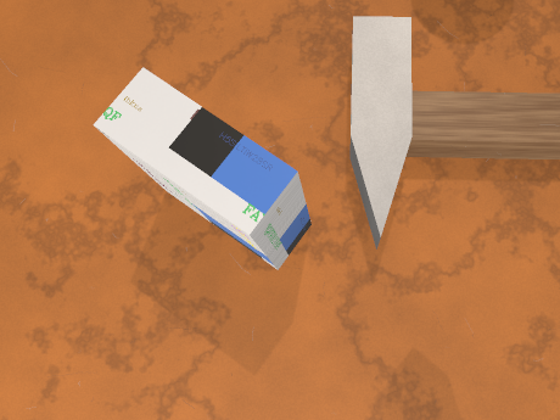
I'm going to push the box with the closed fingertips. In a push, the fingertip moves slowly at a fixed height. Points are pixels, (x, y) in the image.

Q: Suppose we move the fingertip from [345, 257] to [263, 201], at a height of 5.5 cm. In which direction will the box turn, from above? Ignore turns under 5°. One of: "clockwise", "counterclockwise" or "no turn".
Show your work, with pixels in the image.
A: In the image, it goes mostly left.
The center of mass is at [220, 182]. Projected to the push's height, it's at [205, 162].
The push's line passes through the center of mass.
Pushing left, through the center of mass, slides it with almost no turn.
Answer: no turn
